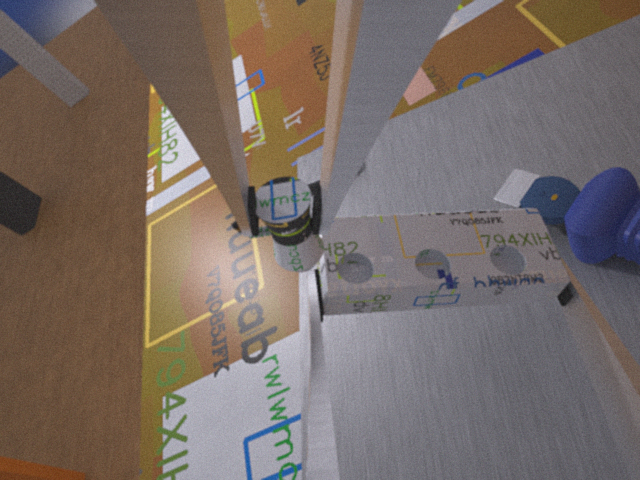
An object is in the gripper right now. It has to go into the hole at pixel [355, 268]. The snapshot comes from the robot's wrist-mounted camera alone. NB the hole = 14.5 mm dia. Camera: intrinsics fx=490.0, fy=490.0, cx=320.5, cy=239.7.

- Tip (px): (301, 258)
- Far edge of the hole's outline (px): (356, 253)
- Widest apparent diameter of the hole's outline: 37 px
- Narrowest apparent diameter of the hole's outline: 31 px
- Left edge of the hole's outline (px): (337, 266)
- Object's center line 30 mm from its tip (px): (284, 207)
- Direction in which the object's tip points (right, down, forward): [0.14, 0.55, 0.82]
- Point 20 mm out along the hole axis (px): (361, 236)
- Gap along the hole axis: 12 mm
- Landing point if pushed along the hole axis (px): (301, 275)
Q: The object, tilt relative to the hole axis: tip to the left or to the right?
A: Right
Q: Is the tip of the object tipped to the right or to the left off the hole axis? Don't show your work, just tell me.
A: Right
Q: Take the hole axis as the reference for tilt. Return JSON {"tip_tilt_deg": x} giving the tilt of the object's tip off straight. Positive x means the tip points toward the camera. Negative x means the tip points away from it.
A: {"tip_tilt_deg": -4.0}
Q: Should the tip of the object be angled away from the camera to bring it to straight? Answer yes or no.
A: no
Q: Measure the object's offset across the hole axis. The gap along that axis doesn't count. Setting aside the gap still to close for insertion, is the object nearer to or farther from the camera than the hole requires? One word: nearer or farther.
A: nearer
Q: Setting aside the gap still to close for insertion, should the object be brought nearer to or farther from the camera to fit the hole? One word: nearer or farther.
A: farther
